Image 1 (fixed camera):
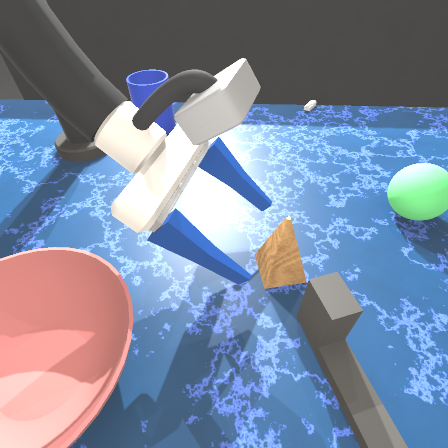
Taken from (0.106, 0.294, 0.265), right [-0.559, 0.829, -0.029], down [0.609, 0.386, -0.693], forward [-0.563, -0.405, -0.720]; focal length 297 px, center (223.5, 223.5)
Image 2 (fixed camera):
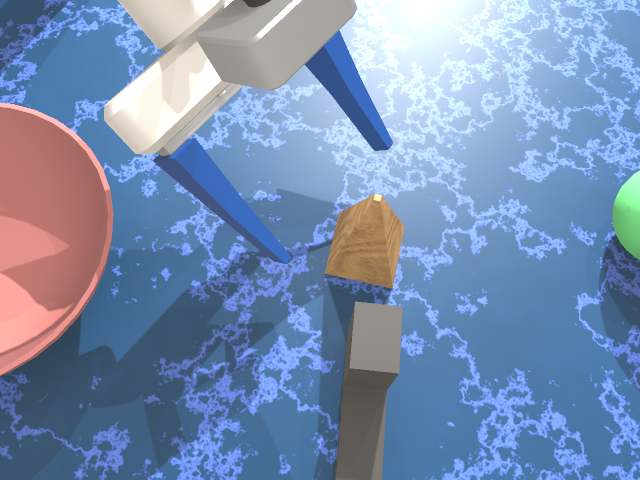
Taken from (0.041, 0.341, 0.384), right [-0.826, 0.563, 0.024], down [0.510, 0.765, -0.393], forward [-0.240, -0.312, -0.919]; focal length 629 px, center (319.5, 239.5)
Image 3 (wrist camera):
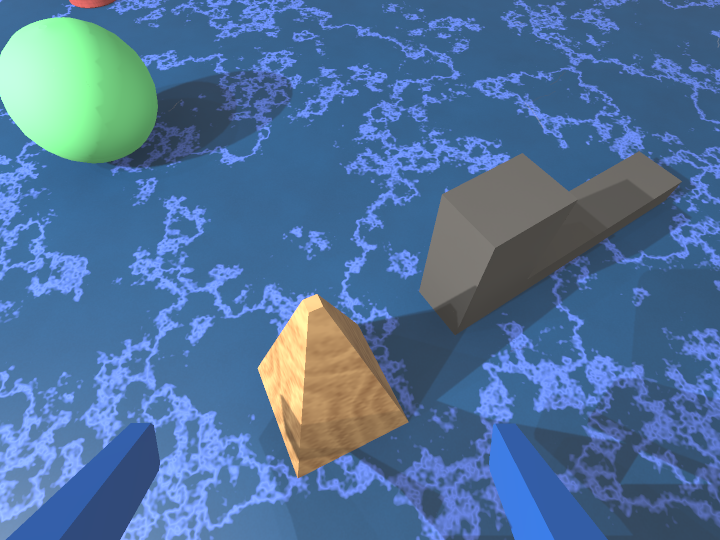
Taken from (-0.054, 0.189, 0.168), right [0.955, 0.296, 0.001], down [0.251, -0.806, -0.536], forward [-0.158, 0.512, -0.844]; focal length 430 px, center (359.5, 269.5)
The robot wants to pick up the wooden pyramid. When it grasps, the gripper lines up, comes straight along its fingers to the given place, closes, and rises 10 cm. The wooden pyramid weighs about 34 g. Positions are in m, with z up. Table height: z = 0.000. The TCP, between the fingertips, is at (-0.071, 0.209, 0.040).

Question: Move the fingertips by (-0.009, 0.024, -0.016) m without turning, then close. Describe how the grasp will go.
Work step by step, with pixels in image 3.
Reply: Open fingertips: (190, 374) and (463, 374)
Their height above the table: 0.024 m
Way in: clear.
The fingers overlap it by 0.023 m from their tips.
Width at the pads: 0.039 m
Once gripped, the pads press on it about 20° from head-on.
Weight: about 34 g
Center of mass: (327, 376)
The pads can hold that.
Answer: It's held firmly, and lifts cleanly.
